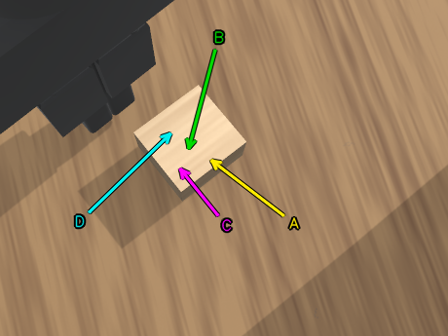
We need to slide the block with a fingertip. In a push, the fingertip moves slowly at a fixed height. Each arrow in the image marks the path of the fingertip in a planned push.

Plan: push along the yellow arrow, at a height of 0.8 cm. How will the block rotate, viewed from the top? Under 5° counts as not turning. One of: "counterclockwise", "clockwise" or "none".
none
